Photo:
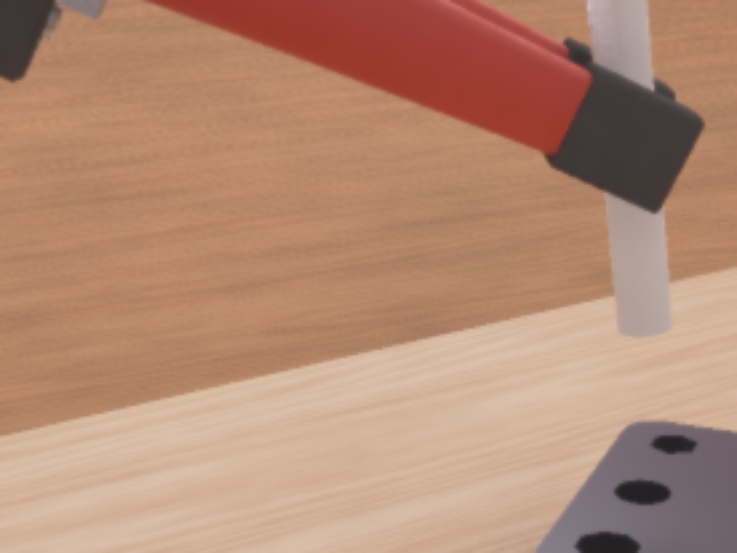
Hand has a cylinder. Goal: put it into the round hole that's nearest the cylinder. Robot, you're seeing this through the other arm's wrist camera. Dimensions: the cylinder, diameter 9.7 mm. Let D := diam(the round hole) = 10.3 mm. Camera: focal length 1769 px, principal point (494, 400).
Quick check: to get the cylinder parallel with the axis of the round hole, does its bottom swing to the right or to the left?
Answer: left

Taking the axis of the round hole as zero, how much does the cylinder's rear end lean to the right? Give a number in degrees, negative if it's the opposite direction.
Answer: -7

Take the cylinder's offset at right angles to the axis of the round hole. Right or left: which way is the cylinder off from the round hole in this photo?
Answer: It's off to the left.

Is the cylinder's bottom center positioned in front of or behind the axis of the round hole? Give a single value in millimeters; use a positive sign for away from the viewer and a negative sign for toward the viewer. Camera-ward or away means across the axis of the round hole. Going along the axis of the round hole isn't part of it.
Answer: 5

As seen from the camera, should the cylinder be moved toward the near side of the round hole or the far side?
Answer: near
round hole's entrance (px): (642, 492)
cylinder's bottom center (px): (645, 327)
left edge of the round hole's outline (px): (614, 490)
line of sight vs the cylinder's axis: 69°
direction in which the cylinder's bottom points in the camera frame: [0.11, 0.92, 0.38]
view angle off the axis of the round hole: 64°
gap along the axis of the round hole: 30 mm
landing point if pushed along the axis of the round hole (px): (638, 479)
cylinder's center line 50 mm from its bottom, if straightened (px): (658, 41)
